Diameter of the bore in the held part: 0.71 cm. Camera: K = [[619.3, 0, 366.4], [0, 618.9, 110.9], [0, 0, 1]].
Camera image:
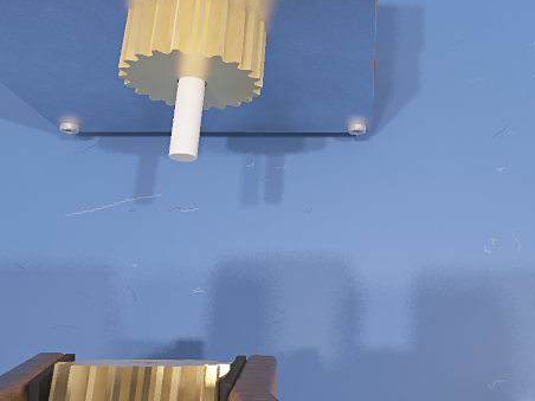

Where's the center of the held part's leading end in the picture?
(148, 362)
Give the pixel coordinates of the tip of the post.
(182, 157)
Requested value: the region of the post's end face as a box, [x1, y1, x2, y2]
[168, 152, 196, 161]
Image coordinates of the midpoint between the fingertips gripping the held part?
(156, 378)
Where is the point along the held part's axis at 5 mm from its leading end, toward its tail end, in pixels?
(144, 389)
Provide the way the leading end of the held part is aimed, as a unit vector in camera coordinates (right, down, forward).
[0.01, -0.94, 0.34]
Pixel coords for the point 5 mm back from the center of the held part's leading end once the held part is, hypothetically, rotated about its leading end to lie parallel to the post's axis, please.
(144, 389)
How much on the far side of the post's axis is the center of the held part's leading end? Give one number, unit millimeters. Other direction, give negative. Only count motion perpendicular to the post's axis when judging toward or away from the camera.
-1.6
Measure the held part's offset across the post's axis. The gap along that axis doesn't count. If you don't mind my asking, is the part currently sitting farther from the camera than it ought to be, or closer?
closer
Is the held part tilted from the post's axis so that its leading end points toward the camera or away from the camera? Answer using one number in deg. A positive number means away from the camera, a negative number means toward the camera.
-3.2
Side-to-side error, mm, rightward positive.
-1.8 mm
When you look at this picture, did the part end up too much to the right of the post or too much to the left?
left
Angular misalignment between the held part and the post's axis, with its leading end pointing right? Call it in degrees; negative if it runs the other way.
-0.4
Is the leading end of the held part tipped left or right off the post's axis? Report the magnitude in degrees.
left, 0.4°
